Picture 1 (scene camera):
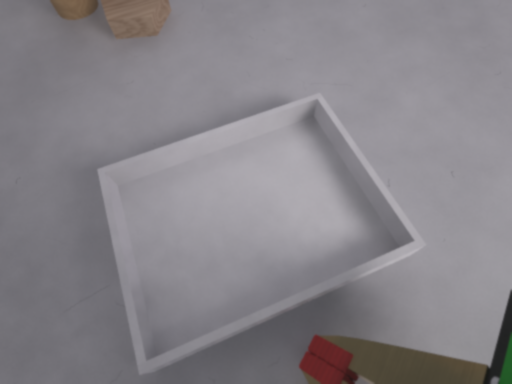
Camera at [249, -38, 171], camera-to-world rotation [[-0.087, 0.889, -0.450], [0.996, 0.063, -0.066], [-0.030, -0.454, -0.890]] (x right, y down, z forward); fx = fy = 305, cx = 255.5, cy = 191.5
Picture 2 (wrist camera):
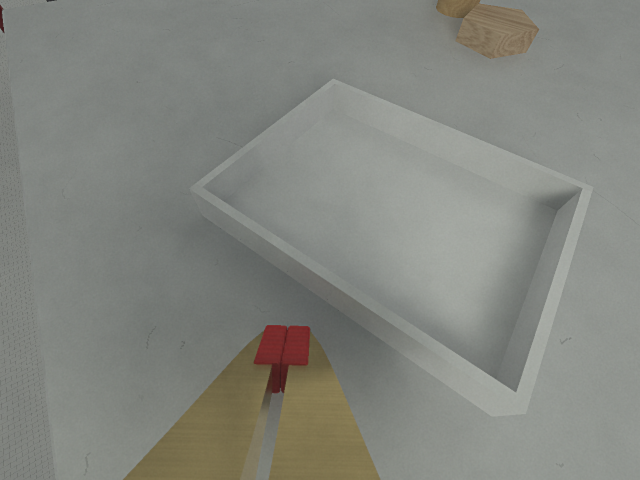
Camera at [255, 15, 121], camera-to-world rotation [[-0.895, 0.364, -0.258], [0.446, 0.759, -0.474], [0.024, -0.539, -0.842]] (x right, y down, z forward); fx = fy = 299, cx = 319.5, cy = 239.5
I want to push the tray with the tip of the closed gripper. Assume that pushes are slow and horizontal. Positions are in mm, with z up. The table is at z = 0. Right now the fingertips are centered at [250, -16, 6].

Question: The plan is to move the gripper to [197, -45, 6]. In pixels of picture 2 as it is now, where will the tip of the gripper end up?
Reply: [367, 230]

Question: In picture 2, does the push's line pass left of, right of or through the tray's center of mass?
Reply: Through it

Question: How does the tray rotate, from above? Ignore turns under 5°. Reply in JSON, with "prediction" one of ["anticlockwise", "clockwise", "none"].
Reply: {"prediction": "none"}
